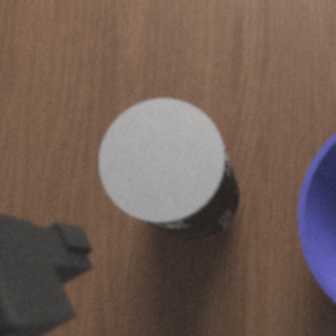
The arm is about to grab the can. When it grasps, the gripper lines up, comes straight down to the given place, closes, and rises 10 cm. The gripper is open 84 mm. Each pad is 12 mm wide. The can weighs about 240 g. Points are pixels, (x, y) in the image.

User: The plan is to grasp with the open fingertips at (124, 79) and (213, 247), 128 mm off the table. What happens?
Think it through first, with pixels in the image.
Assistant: Way in: clear.
The fingers overlap it by 6 mm from their tips.
Width at the pads: 52 mm
Once gripped, the pads press on it head-on.
Weight: about 240 g
Center of mass: (182, 181), 2 mm horizontally from the middle of where it's gripped
The pads can hold that.
Answer: It's held firmly, and lifts cleanly.
